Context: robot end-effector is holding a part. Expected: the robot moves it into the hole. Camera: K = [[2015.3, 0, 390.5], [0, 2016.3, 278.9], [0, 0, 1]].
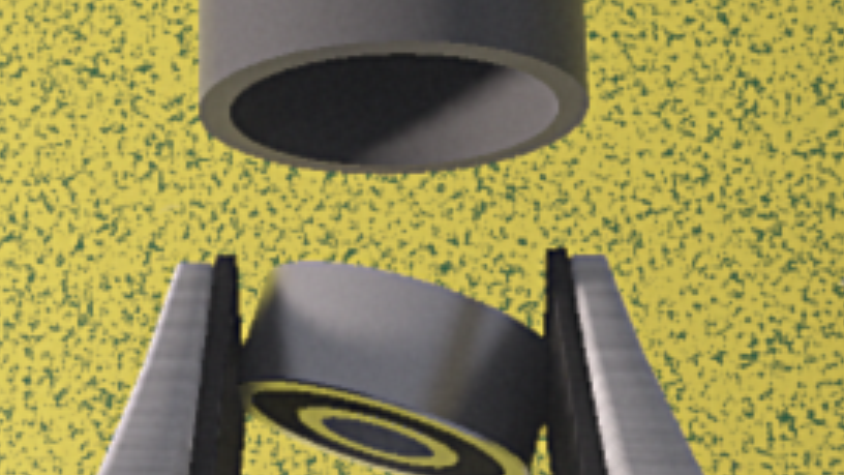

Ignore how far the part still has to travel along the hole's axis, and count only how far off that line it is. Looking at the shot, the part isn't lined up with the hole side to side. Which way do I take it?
Left
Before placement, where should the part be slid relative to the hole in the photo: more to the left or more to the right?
It should be slid more to the left.
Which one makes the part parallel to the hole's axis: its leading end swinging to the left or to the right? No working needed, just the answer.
Left
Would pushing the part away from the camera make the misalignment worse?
Yes
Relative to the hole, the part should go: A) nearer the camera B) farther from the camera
A
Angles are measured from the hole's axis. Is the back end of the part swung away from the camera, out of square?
No
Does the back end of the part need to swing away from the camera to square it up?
Yes
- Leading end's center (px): (412, 323)
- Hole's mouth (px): (393, 114)
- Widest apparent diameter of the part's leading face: 306 px
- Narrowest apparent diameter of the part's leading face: 83 px
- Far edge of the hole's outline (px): (395, 165)
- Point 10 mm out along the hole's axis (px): (396, 231)
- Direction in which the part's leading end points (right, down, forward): [0.28, -0.92, 0.29]
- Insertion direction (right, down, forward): [-0.02, -0.97, 0.26]
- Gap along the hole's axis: 14.6 mm
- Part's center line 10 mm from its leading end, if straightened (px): (414, 439)
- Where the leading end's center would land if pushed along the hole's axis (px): (408, 161)
